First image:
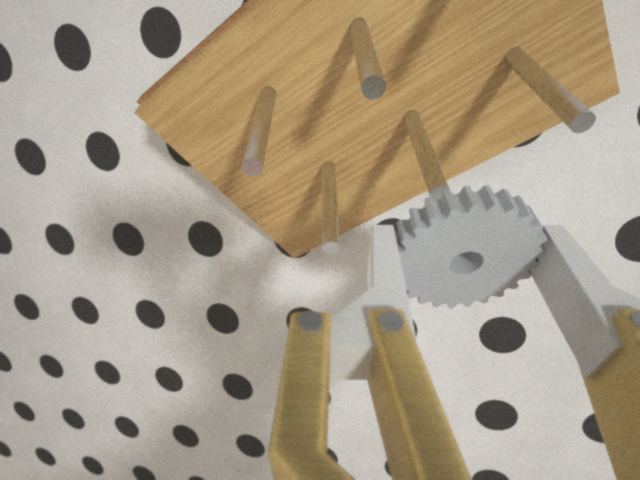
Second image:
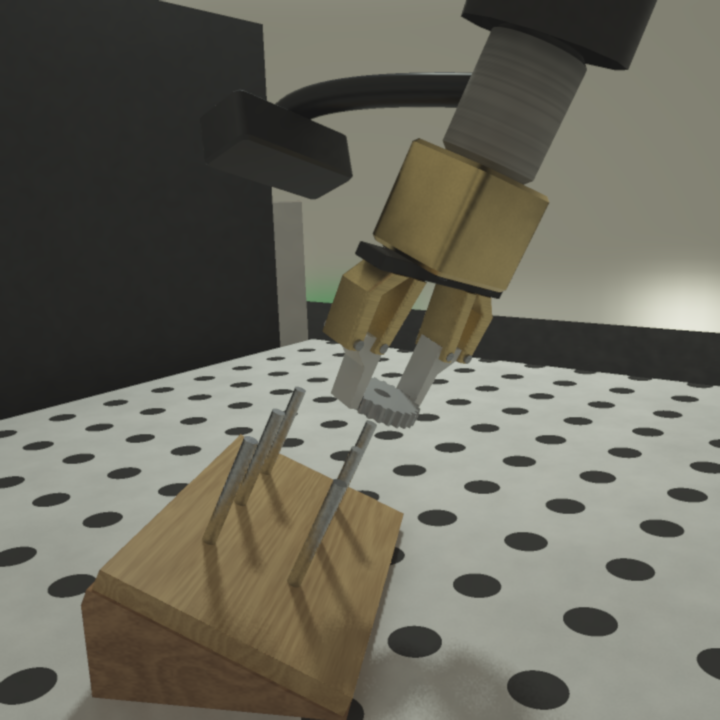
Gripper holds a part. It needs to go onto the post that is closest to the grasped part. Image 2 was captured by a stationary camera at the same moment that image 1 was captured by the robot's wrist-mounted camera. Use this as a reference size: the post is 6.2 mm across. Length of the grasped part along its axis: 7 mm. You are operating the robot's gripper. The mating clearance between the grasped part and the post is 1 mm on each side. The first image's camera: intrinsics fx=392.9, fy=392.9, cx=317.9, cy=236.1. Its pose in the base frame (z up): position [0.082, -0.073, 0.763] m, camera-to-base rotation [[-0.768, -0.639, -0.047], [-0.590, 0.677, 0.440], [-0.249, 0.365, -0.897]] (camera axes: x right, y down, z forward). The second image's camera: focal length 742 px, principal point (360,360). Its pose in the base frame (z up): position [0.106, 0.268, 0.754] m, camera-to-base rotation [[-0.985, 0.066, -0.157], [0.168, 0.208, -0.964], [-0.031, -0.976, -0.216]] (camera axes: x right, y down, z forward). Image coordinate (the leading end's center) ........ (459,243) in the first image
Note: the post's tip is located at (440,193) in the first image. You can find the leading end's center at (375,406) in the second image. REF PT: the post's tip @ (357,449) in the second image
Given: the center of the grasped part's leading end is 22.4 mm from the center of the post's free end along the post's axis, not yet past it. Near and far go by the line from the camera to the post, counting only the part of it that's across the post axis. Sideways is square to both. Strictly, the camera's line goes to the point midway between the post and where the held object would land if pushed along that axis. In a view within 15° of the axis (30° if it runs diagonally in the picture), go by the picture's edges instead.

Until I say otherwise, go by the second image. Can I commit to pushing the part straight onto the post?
Yes. It's lined up and straight, so guide it straight on.
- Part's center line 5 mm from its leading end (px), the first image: (464,256)
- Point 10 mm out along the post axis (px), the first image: (447,214)
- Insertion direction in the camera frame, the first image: [0.00, -0.69, 0.73]
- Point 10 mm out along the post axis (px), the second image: (366,431)
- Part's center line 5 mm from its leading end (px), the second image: (380,397)
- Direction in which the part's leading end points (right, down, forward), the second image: [-0.39, 0.88, 0.27]
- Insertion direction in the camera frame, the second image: [-0.39, 0.88, 0.27]
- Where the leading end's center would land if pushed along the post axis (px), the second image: (356,448)
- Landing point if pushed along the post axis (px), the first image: (439,191)
